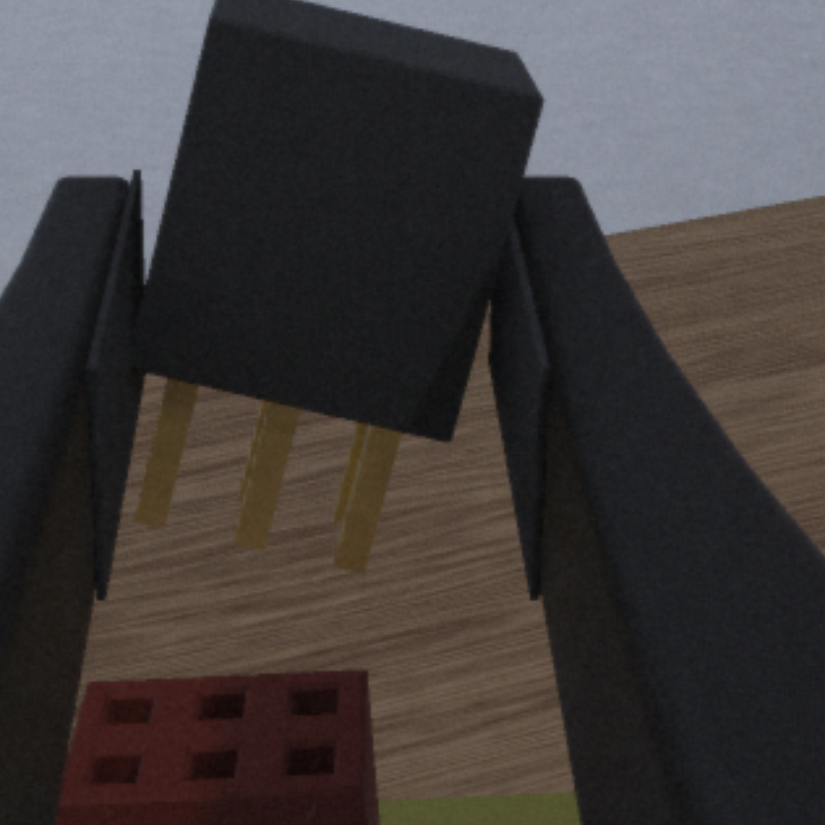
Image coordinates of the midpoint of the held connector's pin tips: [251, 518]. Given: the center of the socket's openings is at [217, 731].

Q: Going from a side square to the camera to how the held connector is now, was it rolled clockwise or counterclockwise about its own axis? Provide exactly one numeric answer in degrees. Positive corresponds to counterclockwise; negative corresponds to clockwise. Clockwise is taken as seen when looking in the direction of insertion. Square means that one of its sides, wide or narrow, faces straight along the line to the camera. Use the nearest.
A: 4
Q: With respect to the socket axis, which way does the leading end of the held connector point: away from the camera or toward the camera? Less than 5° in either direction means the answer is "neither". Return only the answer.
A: neither
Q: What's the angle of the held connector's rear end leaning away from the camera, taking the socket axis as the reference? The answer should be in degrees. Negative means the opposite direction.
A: 2
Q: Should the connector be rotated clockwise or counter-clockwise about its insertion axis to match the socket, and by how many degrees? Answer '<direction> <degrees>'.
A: clockwise 2
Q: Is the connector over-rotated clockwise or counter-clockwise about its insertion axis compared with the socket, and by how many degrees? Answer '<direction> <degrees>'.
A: counter-clockwise 2
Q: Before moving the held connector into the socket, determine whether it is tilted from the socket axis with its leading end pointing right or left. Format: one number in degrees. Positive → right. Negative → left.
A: -19
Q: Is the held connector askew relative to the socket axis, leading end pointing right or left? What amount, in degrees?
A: 19° left
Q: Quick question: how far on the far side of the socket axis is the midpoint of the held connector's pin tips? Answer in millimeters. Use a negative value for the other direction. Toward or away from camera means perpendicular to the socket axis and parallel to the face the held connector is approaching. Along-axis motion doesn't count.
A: -1.2
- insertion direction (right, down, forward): [0.08, 0.97, 0.23]
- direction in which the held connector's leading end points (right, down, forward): [-0.24, 0.96, 0.17]
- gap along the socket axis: 19.5 mm
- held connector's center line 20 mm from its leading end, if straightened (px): [229, 285]
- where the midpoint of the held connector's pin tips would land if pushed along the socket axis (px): [272, 732]
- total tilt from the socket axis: 19°
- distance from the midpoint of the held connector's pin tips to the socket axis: 4.6 mm
